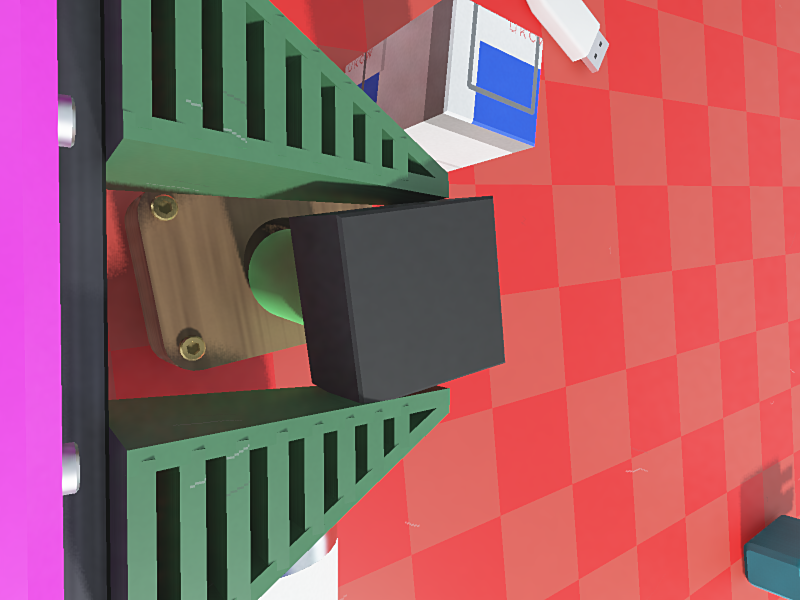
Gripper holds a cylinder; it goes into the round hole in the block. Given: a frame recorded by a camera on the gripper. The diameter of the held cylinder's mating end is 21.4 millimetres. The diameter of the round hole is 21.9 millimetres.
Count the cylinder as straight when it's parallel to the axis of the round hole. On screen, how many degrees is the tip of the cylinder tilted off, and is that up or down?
5°, up
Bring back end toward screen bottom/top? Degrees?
Toward screen top, 5°
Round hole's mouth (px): x=287, y=262
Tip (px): x=292, y=273
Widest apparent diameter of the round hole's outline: 90 px
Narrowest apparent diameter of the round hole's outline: 83 px
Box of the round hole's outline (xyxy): [243, 217, 327, 307]
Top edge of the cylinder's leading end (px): x=288, y=229
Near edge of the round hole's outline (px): x=244, y=266
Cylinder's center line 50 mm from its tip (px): x=404, y=292
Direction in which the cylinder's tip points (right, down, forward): [-0.53, -0.10, 0.84]
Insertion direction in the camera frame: [-0.56, -0.01, 0.83]
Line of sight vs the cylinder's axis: 22°
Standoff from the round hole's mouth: 0.0026 m
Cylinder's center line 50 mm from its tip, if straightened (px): x=412, y=264
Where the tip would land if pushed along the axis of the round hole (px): x=287, y=274
